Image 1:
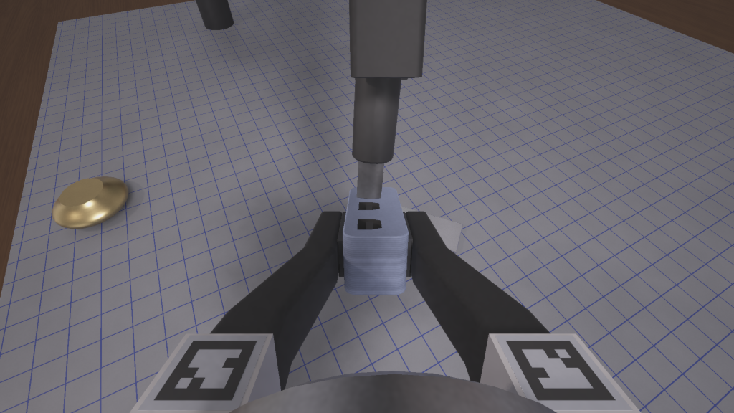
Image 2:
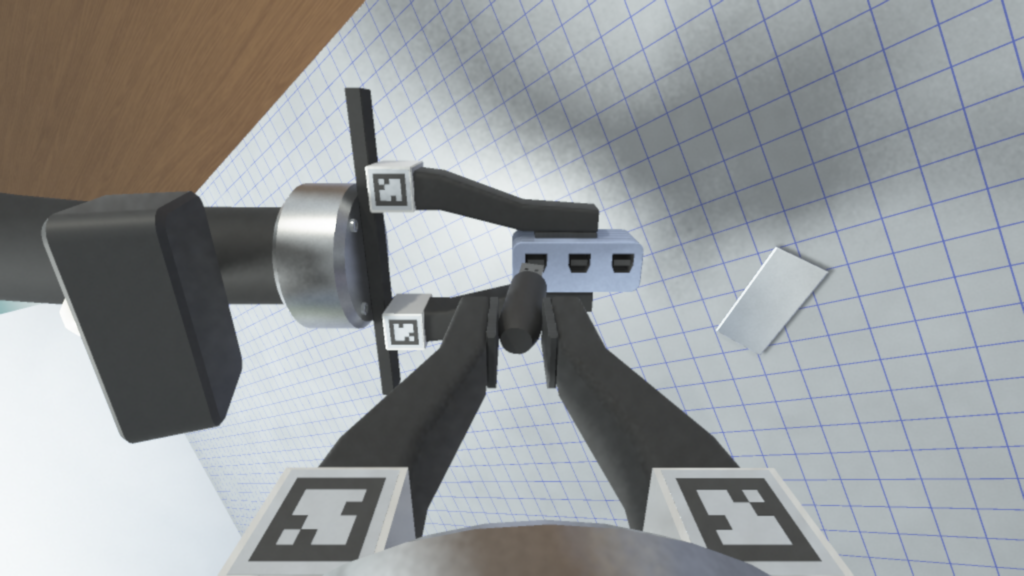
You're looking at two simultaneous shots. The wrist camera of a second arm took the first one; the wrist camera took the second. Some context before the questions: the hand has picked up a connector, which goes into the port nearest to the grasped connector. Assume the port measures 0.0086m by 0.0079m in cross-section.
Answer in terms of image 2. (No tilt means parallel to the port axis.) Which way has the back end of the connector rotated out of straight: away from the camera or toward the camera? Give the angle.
Away from the camera, 2°

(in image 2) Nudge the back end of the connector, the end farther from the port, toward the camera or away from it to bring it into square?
Toward the camera

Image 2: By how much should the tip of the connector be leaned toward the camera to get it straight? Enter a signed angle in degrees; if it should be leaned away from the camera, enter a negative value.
-2°

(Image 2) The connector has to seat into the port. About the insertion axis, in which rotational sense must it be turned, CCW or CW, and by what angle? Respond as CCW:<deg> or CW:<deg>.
CCW:5

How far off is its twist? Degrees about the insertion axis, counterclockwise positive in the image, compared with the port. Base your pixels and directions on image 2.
-5

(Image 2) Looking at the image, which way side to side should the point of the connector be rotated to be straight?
Left

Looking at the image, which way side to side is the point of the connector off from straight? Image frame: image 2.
Right

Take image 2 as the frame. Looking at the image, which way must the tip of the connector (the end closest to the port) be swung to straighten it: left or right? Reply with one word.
left

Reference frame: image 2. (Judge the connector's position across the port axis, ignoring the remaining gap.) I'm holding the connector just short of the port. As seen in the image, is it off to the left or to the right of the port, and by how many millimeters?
To the left, 2.1 mm

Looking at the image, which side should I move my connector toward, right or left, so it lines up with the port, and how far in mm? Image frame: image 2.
Right, 2.1 mm
